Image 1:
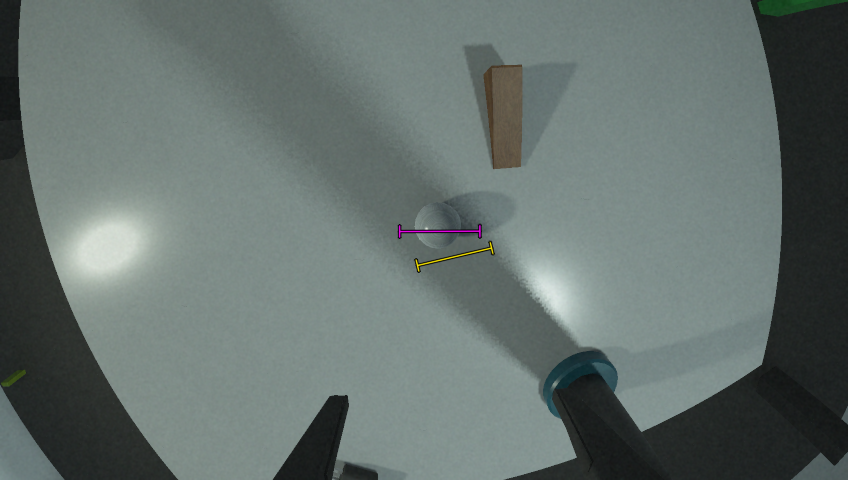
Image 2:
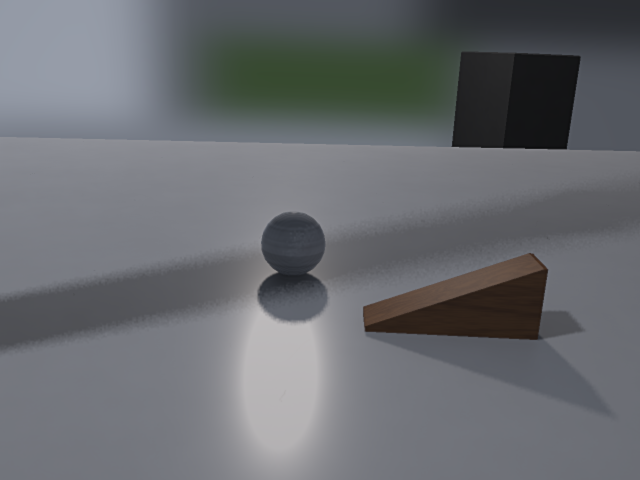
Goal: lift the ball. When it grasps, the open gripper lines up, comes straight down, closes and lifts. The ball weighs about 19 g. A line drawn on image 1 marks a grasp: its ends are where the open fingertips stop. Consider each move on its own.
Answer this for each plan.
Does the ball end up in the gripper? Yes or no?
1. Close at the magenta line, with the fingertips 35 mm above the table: No
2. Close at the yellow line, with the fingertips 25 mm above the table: No
